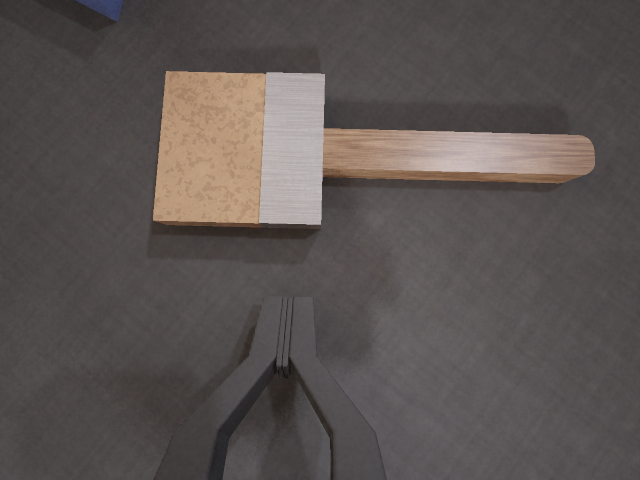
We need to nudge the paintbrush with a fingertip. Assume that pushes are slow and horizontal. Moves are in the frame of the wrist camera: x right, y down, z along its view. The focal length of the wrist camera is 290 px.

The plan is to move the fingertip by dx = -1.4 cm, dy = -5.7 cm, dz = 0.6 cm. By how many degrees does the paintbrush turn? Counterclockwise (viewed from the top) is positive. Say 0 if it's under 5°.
-13
